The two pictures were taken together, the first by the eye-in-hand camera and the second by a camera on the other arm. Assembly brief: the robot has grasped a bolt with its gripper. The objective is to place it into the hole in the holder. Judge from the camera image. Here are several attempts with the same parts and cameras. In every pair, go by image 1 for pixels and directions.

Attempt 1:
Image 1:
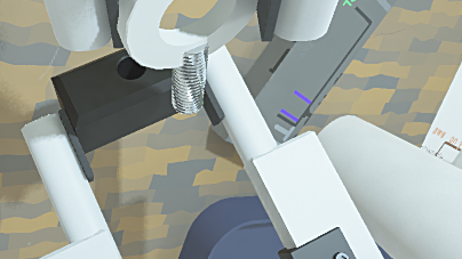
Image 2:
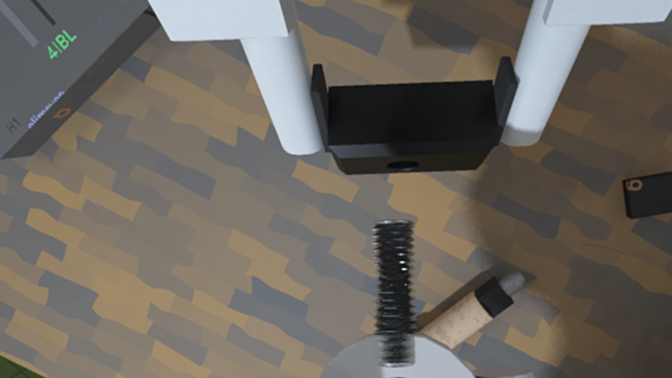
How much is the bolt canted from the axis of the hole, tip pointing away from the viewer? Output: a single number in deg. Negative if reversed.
-1
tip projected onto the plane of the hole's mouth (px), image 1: [186, 139]
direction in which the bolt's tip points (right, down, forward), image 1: [0.02, 0.55, 0.83]
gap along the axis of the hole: 19.6 mm

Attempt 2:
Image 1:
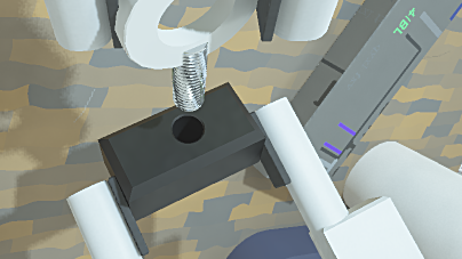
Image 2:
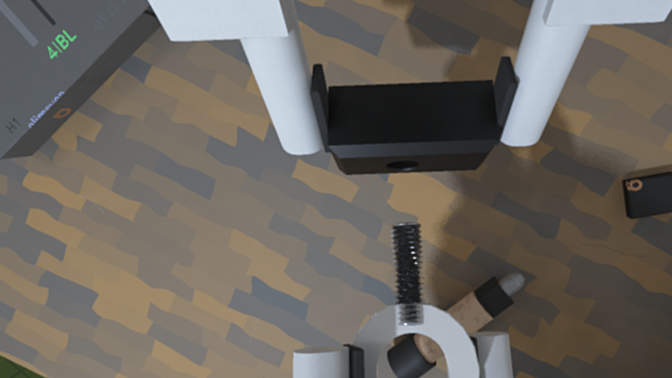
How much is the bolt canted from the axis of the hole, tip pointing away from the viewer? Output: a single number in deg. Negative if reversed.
0
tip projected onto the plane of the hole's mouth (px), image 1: [187, 128]
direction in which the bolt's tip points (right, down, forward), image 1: [0.04, 0.52, 0.85]
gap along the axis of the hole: 15.8 mm

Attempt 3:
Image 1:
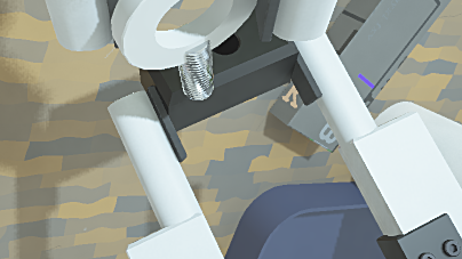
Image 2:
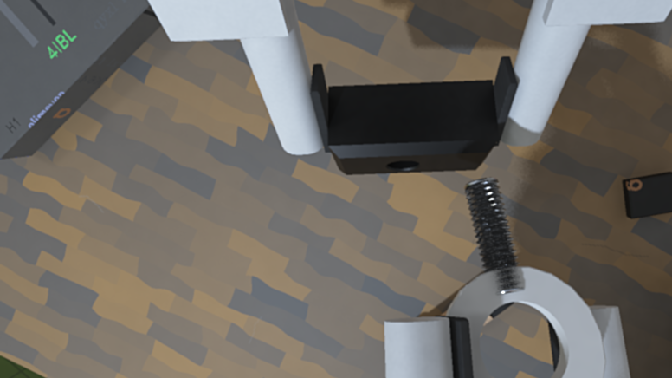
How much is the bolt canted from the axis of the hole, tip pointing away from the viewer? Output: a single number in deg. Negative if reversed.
7
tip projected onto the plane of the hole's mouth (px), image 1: [197, 105]
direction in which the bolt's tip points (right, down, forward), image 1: [0.13, 0.42, 0.90]
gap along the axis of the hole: 9.3 mm

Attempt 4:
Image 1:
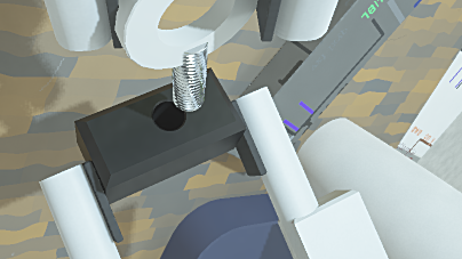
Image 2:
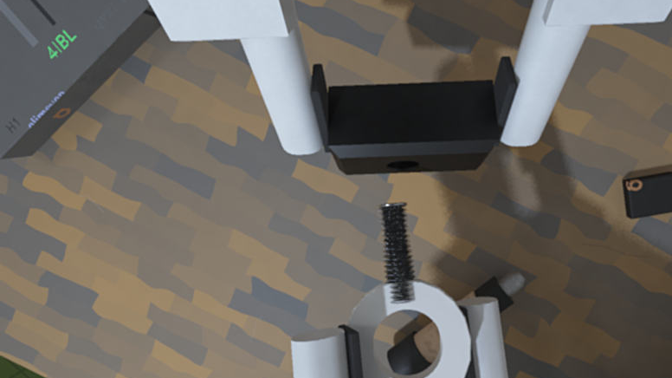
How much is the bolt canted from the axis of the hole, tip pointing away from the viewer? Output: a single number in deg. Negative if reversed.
-3
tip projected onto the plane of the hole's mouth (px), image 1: [182, 115]
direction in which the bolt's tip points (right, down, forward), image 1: [0.04, 0.52, 0.85]
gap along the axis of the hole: 10.6 mm

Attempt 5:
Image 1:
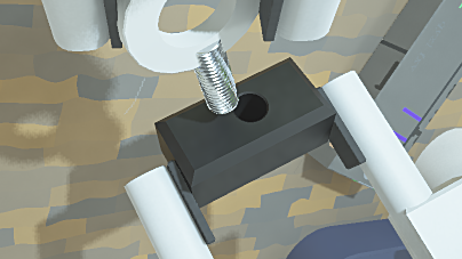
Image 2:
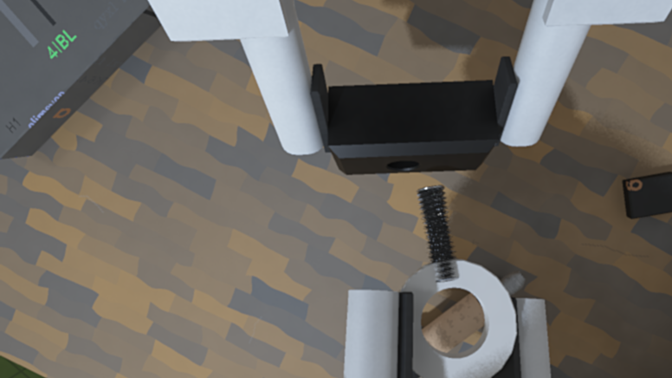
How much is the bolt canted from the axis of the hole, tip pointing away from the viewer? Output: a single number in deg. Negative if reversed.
-1
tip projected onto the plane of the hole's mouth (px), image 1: [223, 113]
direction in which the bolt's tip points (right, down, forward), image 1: [0.27, 0.55, 0.79]
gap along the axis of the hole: 6.0 mm

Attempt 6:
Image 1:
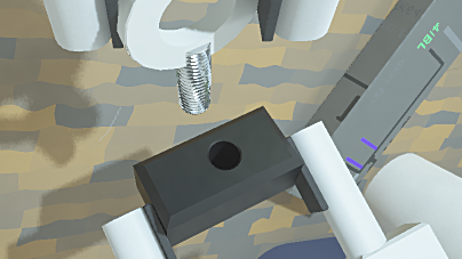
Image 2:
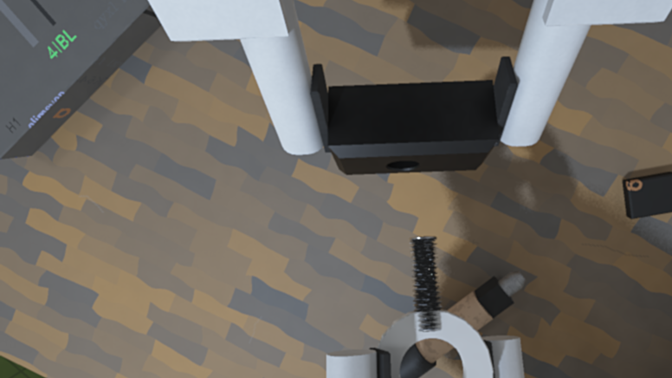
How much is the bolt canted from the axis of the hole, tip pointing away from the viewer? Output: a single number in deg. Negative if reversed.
-2
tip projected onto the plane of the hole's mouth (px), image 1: [193, 135]
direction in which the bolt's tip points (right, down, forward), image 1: [0.07, 0.55, 0.83]
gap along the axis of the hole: 18.1 mm
